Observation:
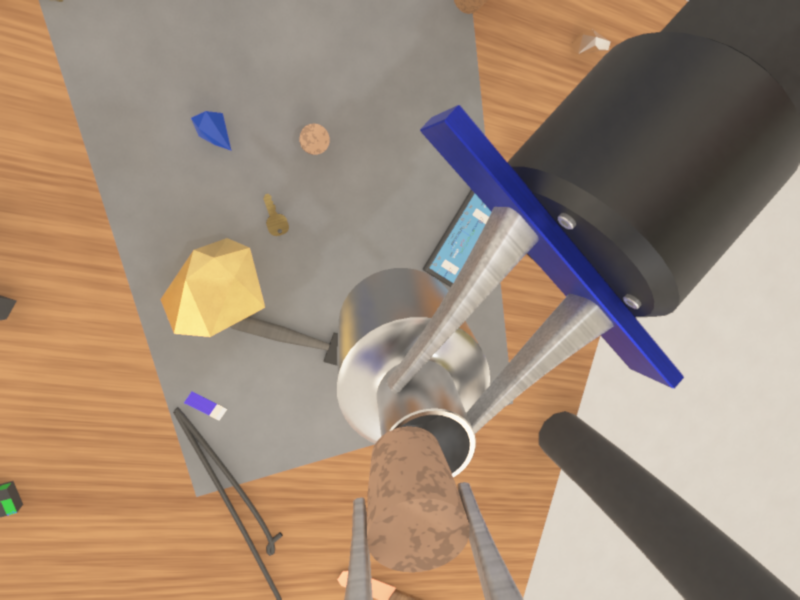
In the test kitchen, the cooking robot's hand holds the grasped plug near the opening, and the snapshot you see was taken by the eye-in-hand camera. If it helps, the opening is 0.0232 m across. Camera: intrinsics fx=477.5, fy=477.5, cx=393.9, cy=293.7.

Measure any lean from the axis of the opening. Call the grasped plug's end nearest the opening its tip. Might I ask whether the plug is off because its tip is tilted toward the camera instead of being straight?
Yes

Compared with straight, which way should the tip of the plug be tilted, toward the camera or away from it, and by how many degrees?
Away from the camera, 2°

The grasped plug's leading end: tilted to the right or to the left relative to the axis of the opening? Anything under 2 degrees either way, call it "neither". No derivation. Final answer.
neither

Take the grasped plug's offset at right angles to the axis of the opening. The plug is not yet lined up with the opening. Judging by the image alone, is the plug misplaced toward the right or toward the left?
Toward the left

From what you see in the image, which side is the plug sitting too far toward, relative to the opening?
The left

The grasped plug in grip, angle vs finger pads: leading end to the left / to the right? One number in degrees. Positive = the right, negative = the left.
1
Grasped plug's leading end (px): (406, 454)
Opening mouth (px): (429, 449)
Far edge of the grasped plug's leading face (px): (411, 479)
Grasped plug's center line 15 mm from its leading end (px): (412, 496)
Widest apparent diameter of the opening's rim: 82 px
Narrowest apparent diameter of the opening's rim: 66 px
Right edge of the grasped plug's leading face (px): (439, 447)
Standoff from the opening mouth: 1 mm
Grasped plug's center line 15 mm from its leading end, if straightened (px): (413, 494)
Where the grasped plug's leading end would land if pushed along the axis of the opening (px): (405, 452)
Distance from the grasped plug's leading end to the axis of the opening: 7 mm
